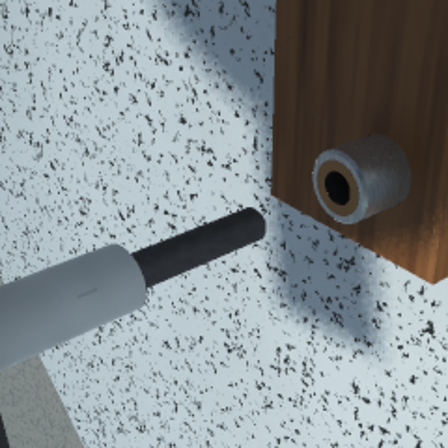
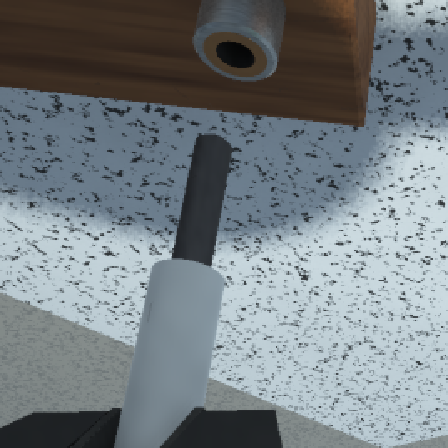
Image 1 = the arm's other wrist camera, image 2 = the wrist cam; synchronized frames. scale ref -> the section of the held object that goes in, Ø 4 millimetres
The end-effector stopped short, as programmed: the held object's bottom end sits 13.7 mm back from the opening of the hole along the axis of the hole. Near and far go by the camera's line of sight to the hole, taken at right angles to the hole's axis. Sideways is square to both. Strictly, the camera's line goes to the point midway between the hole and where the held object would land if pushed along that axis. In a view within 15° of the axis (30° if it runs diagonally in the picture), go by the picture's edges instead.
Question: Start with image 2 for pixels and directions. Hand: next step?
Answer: It's lined up and straight, so push it straight in.
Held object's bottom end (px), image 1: [258, 222]
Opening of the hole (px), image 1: [337, 188]
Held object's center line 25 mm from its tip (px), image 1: [63, 301]
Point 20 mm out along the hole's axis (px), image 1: [211, 240]
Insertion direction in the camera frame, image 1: [0.65, -0.37, 0.67]
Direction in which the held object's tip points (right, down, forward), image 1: [0.65, -0.37, 0.67]
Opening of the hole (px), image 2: [235, 54]
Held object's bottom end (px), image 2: [214, 141]
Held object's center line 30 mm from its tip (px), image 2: [169, 378]
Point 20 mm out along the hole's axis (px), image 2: [210, 190]
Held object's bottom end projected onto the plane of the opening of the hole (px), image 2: [232, 50]
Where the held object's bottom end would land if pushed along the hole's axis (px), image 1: [341, 187]

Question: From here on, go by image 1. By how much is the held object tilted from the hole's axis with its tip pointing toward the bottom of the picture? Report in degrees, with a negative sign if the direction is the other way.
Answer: 0.0
